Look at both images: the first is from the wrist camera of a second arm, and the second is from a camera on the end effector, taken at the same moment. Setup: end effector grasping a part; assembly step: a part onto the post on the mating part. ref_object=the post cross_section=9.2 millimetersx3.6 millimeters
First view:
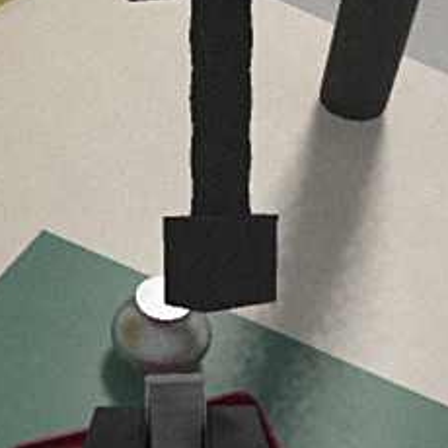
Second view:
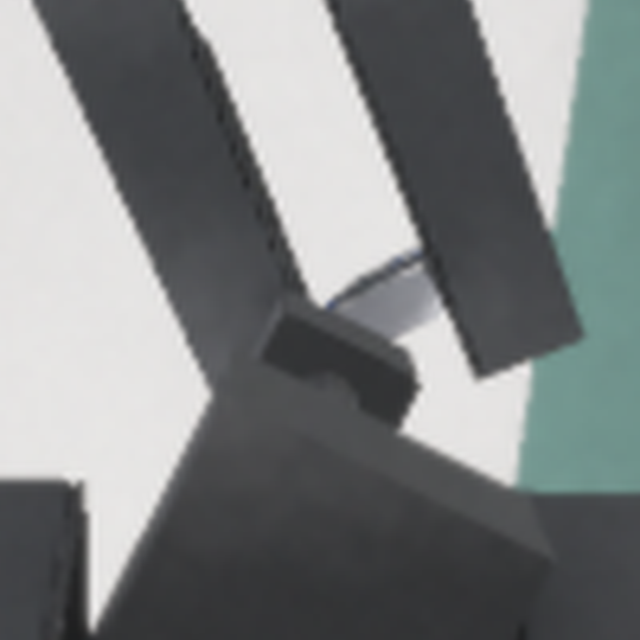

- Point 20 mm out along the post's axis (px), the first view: (173, 248)
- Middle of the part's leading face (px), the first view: (220, 304)
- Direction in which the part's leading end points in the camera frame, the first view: [0.01, 0.96, 0.27]
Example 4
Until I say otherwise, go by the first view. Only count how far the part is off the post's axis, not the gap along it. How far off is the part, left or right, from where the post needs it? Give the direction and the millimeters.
7.0 mm right
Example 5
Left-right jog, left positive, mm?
7.0 mm
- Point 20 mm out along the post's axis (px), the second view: (373, 330)
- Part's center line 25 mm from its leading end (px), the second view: (298, 490)
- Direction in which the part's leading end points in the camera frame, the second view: [0.02, -0.21, 0.98]
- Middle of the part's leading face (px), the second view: (298, 421)
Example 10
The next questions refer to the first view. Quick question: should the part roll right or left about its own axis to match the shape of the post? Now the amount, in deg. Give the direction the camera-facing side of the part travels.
Left, 35 degrees
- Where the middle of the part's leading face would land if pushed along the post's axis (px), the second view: (305, 411)
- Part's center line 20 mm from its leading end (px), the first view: (221, 169)
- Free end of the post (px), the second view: (377, 320)
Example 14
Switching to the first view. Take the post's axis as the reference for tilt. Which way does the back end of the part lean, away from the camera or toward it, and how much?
Away from the camera, 6 degrees.
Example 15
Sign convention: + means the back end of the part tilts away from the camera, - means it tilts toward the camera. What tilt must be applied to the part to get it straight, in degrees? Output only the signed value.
-6
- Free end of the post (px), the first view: (175, 378)
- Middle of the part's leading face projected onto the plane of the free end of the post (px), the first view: (220, 369)
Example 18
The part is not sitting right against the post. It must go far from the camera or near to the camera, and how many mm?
Near to the camera, by 4.2 mm.
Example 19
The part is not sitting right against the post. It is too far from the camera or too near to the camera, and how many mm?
Too far from the camera, by 4.2 mm.
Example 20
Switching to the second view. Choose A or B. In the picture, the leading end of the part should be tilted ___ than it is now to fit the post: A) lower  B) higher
A
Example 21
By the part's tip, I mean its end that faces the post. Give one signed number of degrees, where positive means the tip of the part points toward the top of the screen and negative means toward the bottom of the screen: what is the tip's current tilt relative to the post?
5
